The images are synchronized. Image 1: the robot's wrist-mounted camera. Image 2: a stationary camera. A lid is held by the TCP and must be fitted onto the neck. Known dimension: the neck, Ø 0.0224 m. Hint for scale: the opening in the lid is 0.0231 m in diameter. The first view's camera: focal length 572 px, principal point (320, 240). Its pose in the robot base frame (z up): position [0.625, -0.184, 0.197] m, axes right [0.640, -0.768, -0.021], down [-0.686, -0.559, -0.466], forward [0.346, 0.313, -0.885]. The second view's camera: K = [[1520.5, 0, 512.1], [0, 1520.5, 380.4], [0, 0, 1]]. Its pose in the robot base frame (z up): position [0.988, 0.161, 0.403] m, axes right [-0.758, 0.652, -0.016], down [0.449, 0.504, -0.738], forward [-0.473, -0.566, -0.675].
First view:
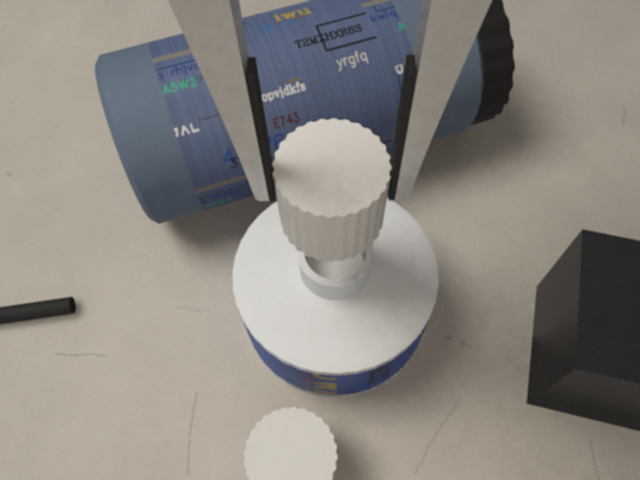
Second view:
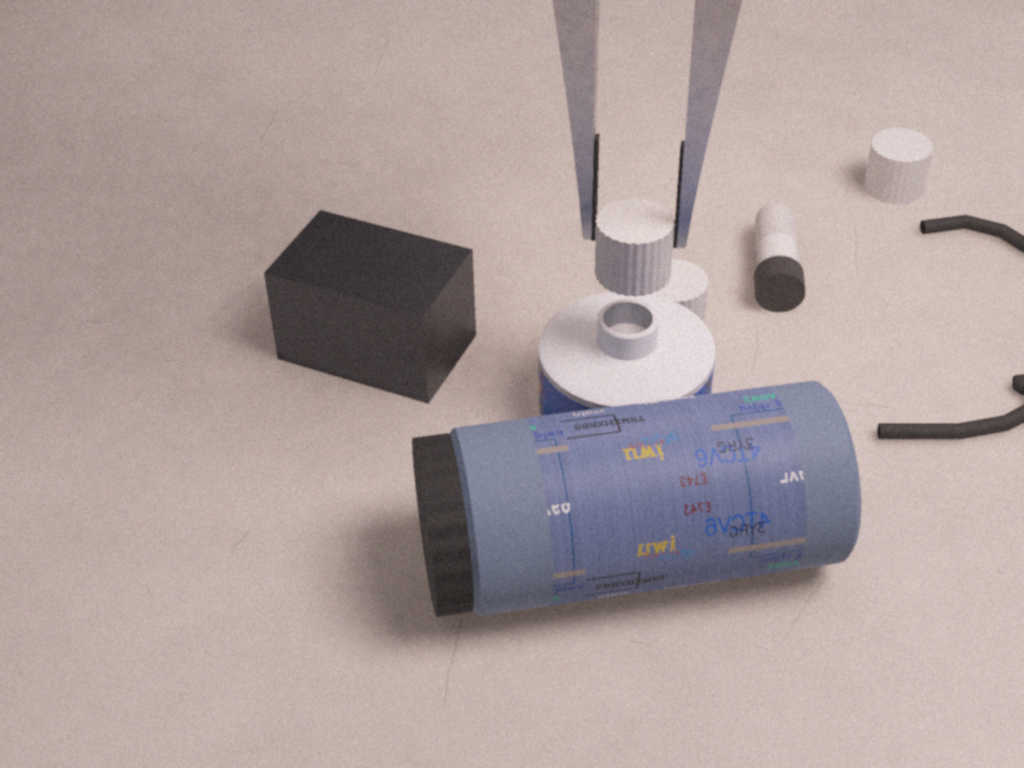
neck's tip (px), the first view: (335, 251)
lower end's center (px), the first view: (331, 215)
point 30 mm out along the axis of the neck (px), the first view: (335, 196)
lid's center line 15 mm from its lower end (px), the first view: (331, 184)
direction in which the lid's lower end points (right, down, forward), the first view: [0.02, 0.46, 0.89]
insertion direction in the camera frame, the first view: [0.02, 0.47, 0.88]
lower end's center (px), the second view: (632, 273)
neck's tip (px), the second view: (628, 317)
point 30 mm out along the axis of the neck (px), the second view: (631, 252)
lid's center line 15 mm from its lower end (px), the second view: (634, 238)
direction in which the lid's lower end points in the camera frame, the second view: [0.02, 0.75, 0.67]
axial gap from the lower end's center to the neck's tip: 20.9 mm
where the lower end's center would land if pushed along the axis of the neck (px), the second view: (630, 318)
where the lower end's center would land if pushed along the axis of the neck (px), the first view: (331, 251)
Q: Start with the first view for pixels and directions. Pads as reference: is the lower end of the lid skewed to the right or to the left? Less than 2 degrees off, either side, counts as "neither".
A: neither
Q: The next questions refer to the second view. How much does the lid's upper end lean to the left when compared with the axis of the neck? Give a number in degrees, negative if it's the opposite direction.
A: 0
